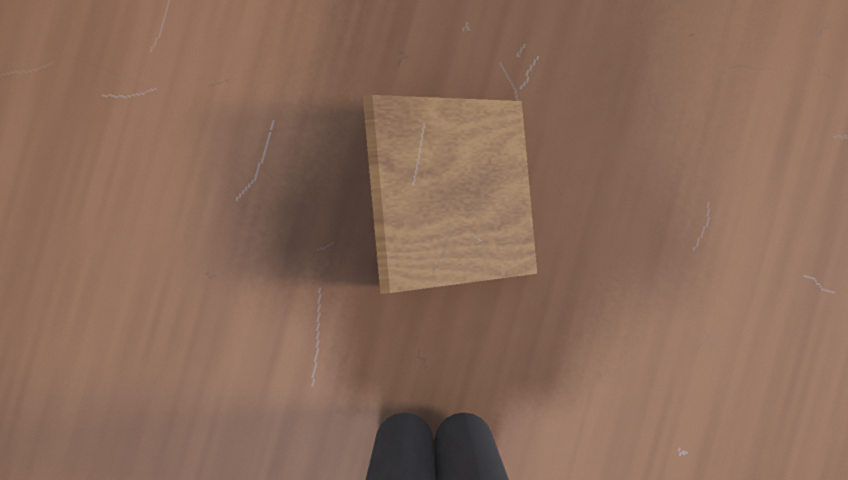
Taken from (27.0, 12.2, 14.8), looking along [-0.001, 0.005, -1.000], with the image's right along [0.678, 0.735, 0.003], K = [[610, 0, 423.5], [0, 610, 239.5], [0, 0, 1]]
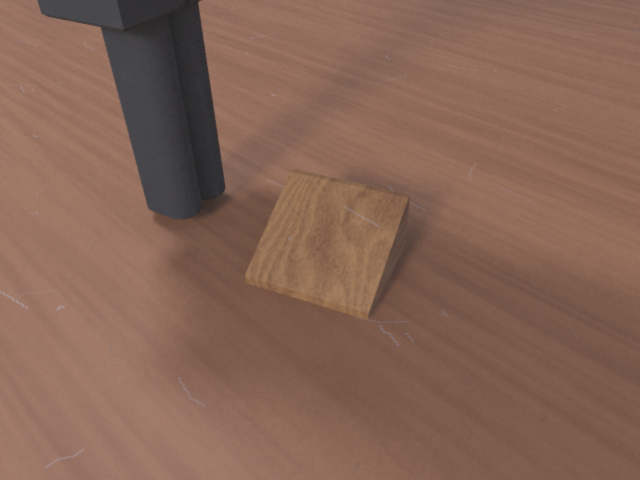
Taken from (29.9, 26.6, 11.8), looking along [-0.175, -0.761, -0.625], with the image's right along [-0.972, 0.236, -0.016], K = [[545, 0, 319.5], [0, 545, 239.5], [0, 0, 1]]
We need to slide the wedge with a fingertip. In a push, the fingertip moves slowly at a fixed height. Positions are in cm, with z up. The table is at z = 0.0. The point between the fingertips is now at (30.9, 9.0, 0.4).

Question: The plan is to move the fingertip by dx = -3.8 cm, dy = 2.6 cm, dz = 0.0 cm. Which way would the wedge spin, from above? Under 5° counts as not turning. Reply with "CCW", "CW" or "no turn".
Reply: CW

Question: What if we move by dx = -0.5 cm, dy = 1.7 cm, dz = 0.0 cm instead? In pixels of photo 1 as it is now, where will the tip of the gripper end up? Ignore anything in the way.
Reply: (472, 390)
